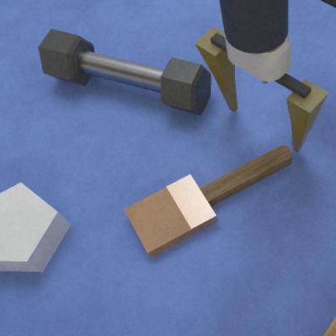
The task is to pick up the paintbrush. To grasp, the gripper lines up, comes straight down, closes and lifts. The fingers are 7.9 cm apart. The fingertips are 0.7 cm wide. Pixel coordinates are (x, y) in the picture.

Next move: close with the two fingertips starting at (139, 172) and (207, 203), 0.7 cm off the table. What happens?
A finger hits the paintbrush on the way in.
